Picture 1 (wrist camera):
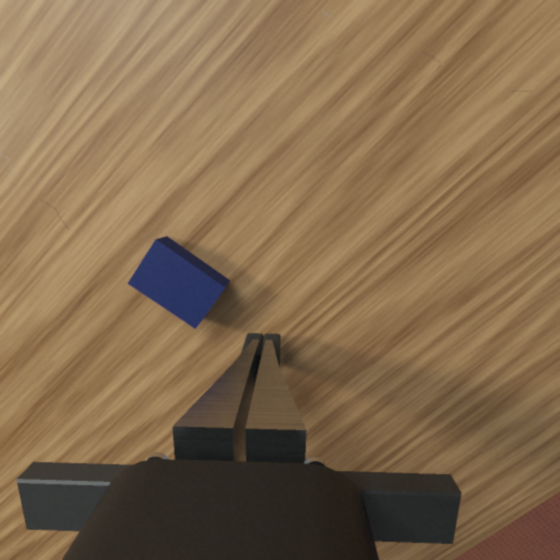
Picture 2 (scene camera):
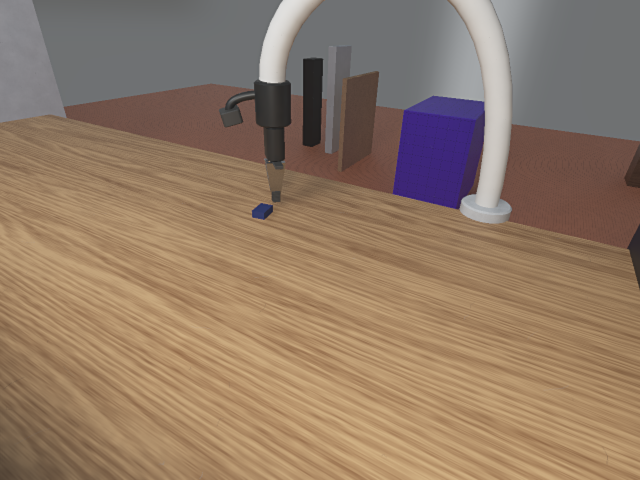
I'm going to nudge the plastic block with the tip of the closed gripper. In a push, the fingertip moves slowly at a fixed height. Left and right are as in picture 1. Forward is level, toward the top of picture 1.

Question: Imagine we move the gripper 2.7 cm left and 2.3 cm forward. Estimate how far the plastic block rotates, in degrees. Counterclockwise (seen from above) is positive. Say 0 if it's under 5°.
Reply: 0

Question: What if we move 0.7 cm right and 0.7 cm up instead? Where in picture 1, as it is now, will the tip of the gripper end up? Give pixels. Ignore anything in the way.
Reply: (277, 354)
